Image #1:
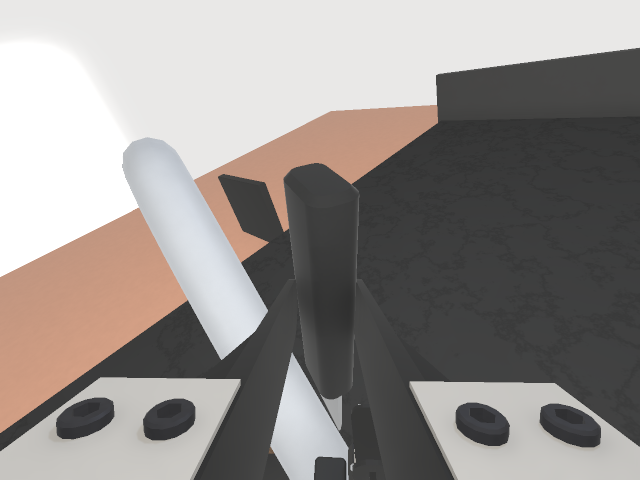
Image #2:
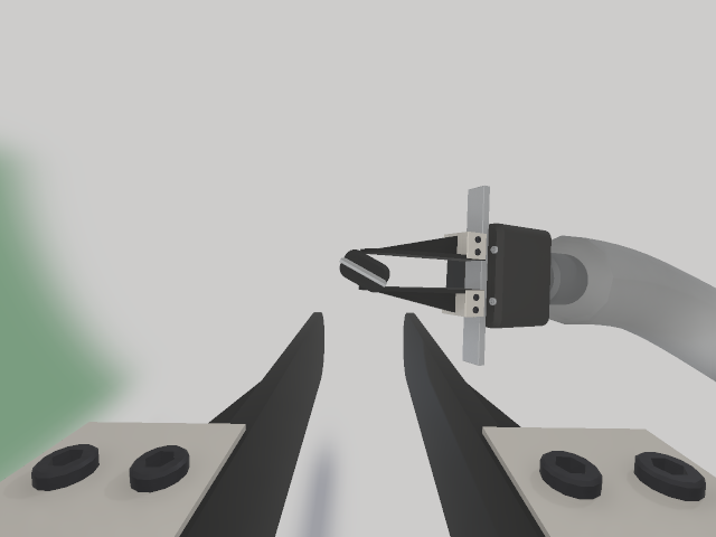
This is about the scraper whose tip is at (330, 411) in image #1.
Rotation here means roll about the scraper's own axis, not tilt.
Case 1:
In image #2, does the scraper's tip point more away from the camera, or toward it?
Toward
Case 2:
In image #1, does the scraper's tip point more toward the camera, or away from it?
Away
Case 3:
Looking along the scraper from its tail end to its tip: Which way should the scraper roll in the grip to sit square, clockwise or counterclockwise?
Clockwise
